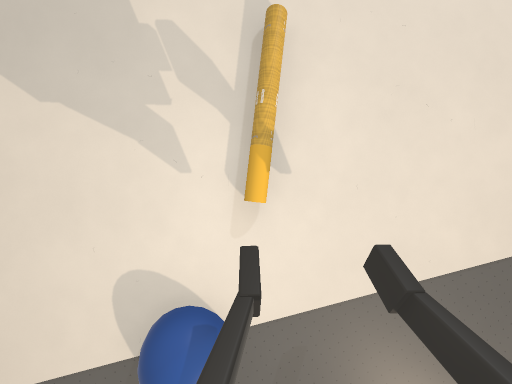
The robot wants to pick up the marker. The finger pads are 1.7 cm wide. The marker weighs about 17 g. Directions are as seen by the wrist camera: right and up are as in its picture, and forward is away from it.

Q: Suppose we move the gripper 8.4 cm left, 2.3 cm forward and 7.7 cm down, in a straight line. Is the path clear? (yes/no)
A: no

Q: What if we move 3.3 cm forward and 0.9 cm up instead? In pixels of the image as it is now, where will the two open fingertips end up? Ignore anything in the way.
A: [257, 230] and [342, 230]

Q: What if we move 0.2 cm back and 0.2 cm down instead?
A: [258, 261] and [369, 260]

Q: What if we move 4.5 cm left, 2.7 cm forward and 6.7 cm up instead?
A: [193, 148] and [283, 149]

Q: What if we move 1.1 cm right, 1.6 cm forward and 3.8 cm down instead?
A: [275, 309] and [371, 307]
